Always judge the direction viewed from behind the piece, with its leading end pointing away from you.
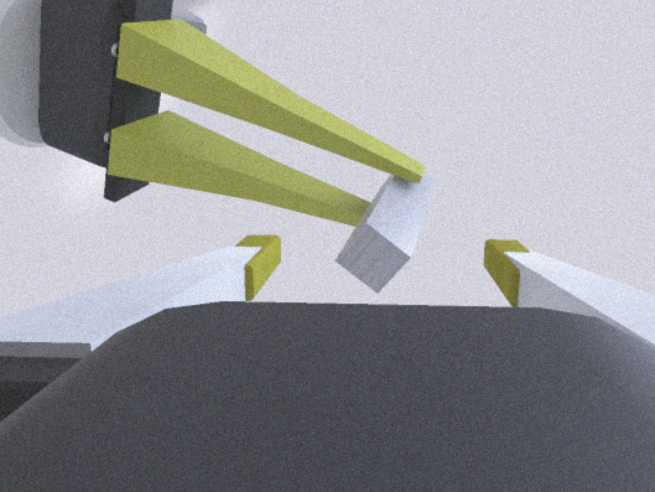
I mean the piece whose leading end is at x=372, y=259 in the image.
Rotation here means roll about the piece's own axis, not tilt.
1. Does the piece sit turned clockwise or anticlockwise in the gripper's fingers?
anticlockwise
